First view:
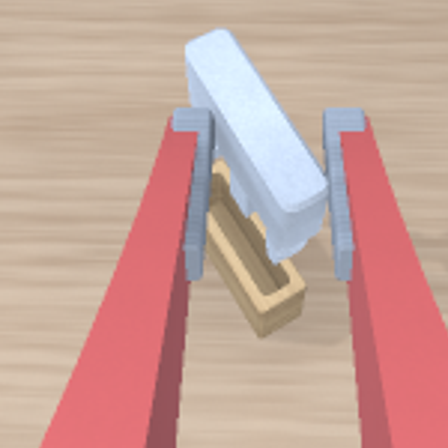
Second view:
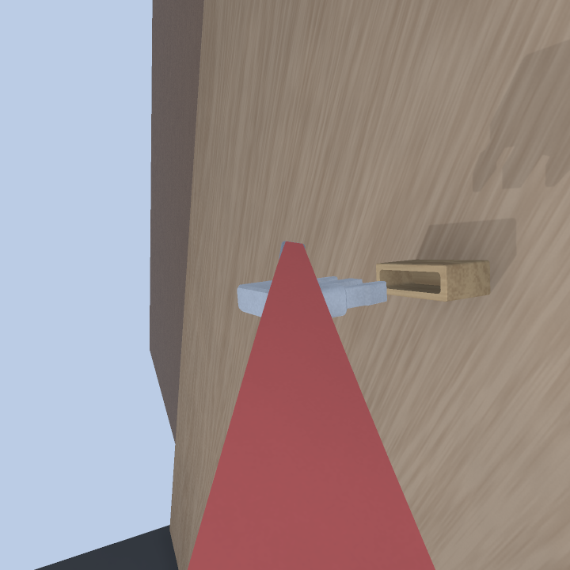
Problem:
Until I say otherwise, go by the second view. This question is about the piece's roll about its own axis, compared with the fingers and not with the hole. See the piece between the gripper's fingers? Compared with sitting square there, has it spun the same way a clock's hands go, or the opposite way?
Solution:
It has spun the opposite way to a clock's hands, by 30°.
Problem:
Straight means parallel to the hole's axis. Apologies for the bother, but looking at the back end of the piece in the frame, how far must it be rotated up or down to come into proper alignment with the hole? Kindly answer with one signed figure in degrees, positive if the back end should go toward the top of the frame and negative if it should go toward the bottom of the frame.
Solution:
+2°
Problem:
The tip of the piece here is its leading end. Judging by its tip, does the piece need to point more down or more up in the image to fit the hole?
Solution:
down
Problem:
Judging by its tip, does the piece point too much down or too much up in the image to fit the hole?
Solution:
up
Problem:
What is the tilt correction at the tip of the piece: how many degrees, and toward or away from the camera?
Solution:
4° toward the camera
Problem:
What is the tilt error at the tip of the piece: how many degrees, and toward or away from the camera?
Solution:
4° away from the camera
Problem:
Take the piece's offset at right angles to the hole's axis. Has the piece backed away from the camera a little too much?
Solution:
No
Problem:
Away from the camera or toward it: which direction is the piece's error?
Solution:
Toward the camera.
